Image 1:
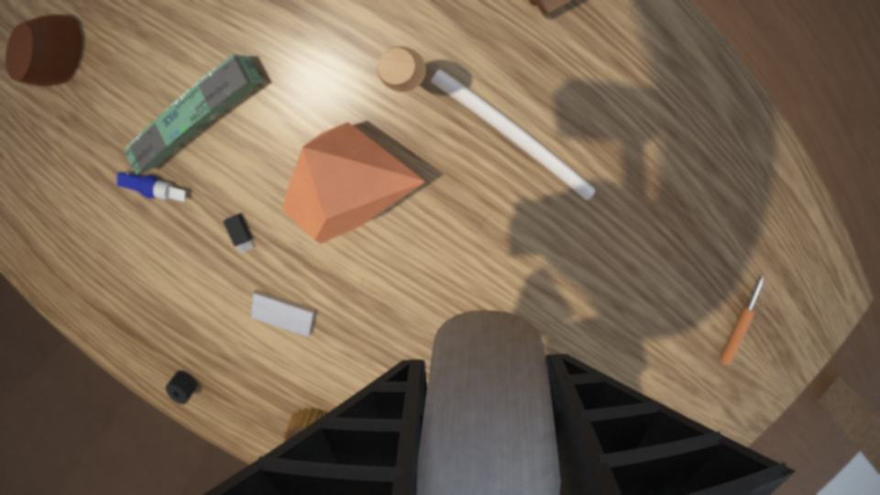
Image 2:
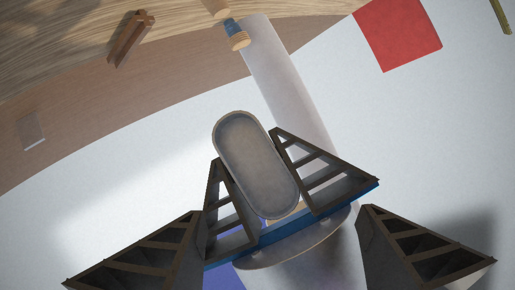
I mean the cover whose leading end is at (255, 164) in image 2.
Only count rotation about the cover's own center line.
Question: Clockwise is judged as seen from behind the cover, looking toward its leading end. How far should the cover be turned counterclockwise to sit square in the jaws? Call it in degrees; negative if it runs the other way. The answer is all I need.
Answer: 4
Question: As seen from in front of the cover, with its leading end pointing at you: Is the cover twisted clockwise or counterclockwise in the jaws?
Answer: Counterclockwise
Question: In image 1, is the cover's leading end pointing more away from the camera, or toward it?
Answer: Away
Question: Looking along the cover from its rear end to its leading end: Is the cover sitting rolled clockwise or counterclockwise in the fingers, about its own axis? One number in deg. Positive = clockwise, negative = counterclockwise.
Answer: 4
